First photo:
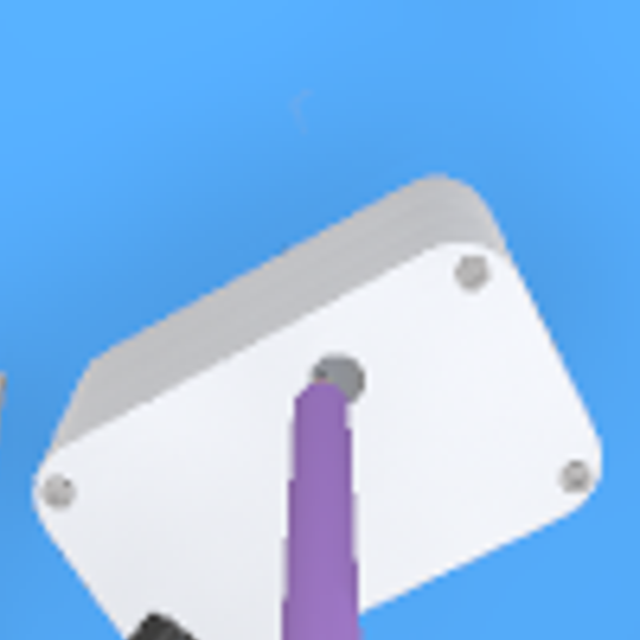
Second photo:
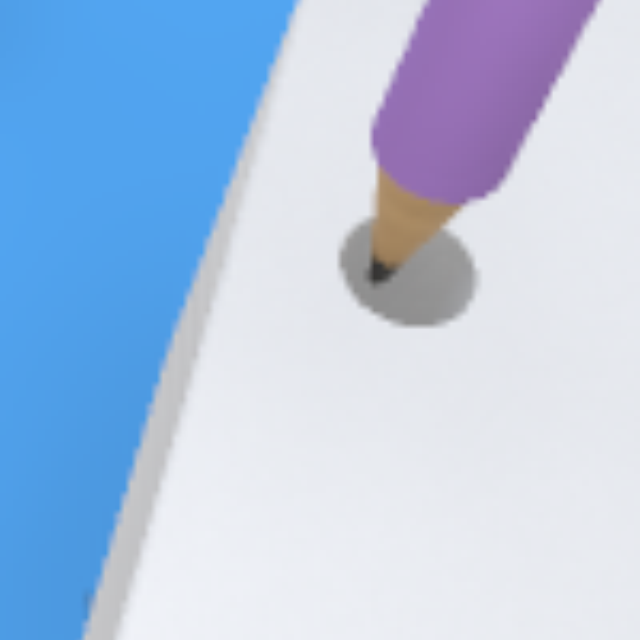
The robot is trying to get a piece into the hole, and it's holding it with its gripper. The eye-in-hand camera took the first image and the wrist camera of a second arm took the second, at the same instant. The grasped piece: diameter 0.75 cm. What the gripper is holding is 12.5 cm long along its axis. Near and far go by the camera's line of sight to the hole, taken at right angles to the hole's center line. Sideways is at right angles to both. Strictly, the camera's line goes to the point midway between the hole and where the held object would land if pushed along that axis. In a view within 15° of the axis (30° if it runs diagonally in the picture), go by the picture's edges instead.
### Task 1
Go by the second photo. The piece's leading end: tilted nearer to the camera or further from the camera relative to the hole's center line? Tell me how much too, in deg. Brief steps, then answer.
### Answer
Leading end at [375, 280]
20 mm back along its center line: [481, 62]
If it were straight, that would be at [481, 62]
The difference has a component of 0.0 px nearer to the camera
At about 14.54 px/mm, that's 0.0 / 14.54 = 0.0 mm
Its rear end leans asin(0.0 / 20) = 0° that way
So: 0°
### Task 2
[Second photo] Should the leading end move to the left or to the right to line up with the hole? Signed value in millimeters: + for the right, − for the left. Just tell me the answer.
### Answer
+1.4
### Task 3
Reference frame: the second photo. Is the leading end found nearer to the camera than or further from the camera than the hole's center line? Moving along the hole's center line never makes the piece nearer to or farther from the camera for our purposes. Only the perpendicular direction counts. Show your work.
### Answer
The second photo: leading end at [375, 280], hole at [408, 269]
The first photo: leading end at [321, 376], hole at [336, 380]
Let g be the gap along the axis, d the offset away from the second photo's camera, and s the offset to the right in the second photo
s ≈ -1.4 mm
In the second photo it looks -1.4 mm out along the axis: 0.62 g + 0.78 d + 0.01 s = -1.4
In the first photo it looks -2.2 mm across the axis (right is positive): 0.96 d + 0.3 s = -2.2
Solving: g = 0.1 mm, d = -1.9 mm
So: nearer
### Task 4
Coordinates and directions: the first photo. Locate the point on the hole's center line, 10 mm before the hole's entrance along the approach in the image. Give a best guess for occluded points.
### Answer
[337, 405]
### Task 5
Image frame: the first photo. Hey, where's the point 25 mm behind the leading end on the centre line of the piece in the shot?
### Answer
[321, 443]
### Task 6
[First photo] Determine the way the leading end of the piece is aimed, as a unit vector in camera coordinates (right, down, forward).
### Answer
[0.00, -0.47, 0.88]
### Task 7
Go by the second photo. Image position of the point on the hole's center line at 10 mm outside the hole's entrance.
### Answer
[459, 167]
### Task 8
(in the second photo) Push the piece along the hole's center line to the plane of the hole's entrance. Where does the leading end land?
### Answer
[374, 281]
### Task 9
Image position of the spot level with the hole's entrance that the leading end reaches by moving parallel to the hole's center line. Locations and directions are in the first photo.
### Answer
[321, 375]
